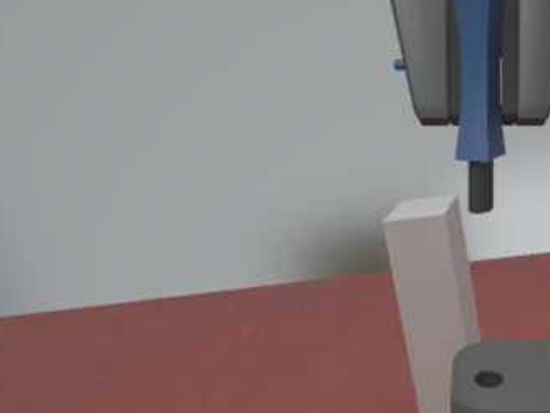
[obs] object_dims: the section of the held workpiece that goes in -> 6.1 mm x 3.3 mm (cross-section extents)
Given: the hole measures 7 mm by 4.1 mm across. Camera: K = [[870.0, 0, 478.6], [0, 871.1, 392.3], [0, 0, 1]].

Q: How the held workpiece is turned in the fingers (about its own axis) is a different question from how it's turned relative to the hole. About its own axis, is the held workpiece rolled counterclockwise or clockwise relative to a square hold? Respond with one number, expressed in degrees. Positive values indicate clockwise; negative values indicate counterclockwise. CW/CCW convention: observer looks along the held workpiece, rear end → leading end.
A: 17
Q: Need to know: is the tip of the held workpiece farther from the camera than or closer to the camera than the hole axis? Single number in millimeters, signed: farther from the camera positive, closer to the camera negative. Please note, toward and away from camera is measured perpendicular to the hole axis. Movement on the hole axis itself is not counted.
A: -0.7
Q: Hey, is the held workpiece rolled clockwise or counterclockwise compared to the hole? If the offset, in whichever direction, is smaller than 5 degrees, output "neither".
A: Clockwise
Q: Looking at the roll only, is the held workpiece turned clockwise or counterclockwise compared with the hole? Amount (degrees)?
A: 17 degrees clockwise
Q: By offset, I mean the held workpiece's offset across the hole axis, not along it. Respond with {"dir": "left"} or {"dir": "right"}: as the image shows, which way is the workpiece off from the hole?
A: {"dir": "left"}
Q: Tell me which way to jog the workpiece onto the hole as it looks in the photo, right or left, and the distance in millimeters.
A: Right, 1.3 millimeters
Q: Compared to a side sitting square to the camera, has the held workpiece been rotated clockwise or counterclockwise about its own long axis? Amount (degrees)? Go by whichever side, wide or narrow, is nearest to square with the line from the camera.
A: 17 degrees clockwise
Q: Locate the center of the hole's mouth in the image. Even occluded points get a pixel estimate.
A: (488, 379)
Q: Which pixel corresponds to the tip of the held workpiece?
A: (480, 210)
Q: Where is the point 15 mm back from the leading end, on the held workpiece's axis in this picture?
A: (481, 97)
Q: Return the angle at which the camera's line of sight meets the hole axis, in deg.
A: 69
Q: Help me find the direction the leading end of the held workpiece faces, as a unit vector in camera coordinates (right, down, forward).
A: [0.00, 0.93, 0.38]
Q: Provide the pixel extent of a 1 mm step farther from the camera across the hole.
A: 2.4
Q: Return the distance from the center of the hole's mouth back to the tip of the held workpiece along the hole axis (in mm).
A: 25.8
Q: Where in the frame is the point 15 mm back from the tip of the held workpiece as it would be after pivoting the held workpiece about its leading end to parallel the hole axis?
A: (481, 97)
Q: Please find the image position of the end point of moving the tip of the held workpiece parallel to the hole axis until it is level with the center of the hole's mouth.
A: (480, 380)
